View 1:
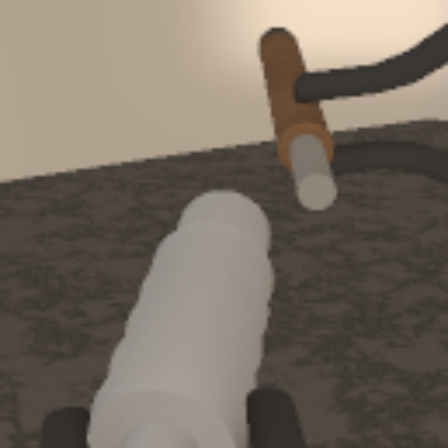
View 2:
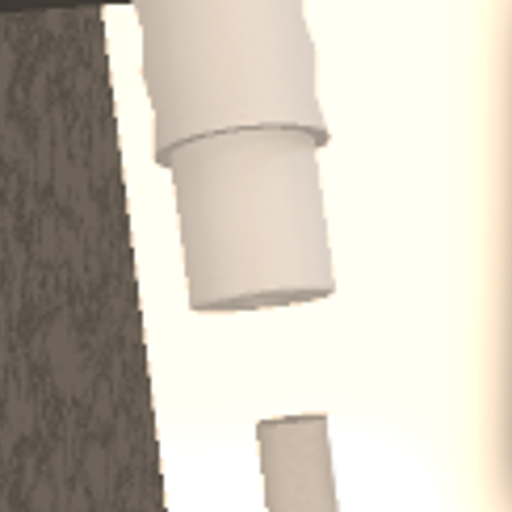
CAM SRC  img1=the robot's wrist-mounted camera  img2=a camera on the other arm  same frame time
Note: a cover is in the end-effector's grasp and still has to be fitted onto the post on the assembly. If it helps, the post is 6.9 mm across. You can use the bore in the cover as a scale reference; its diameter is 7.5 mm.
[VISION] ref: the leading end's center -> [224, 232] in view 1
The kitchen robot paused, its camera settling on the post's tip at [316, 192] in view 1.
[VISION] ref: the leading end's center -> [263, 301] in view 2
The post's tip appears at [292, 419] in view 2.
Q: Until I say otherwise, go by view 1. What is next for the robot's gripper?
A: Swing the cover's back end 7° right, pivoting on its leading end. Shift the cover 17 mm right and 1 mm towards the camera. Then guide it straight on.
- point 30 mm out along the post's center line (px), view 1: [334, 266]
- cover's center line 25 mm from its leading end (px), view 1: [204, 304]
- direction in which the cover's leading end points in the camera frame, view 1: [0.30, -0.46, 0.84]
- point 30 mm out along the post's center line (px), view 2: [248, 96]
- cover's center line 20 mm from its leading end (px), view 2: [237, 120]
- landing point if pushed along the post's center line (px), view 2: [276, 403]
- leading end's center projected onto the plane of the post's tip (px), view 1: [224, 207]
